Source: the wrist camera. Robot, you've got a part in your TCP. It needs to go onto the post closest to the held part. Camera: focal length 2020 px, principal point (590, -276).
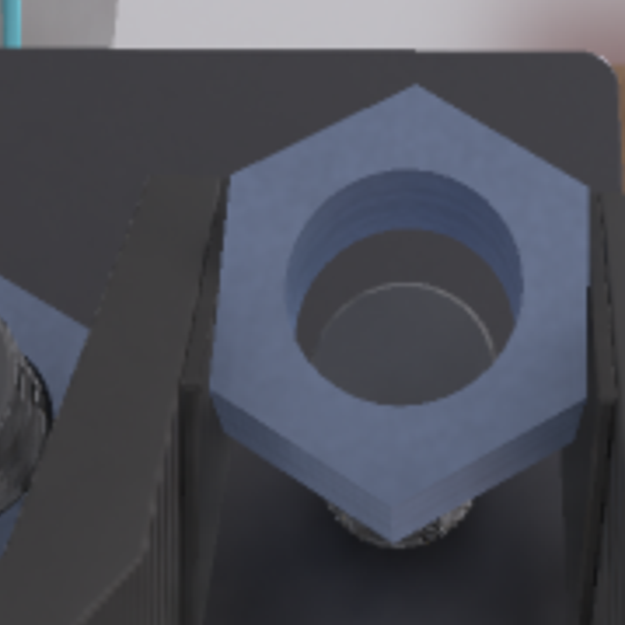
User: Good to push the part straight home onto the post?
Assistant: Yes. It's lined up and straight, so push it straight on.
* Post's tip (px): (403, 375)
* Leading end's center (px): (405, 336)
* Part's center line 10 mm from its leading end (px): (404, 285)
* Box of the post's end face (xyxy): [308, 281, 498, 474]
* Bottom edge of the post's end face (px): (398, 475)
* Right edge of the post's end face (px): (498, 377)
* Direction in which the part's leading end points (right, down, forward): [-0.07, 0.52, 0.85]
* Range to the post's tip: 12.9 cm
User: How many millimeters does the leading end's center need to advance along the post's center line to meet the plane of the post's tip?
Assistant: Can't tell exactly from nearly end-on: roughly 4 to 17 mm. A side view would help.
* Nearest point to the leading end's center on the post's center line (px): (404, 336)
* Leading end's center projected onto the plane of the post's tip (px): (404, 375)
